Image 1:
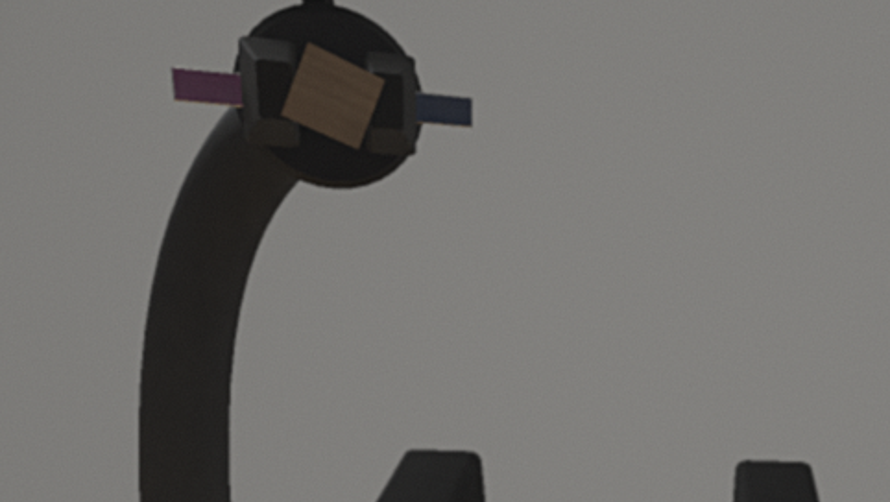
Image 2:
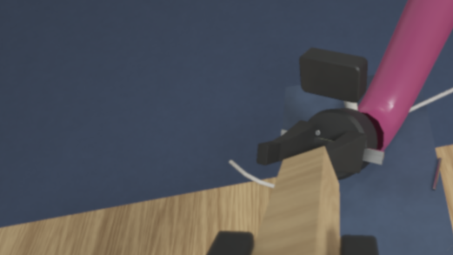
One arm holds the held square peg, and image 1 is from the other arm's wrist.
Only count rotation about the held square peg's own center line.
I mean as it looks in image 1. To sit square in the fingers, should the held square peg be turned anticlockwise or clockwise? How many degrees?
21.4 deg anticlockwise
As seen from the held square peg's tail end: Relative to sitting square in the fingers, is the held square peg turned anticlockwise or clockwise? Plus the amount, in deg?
21.4 deg anticlockwise
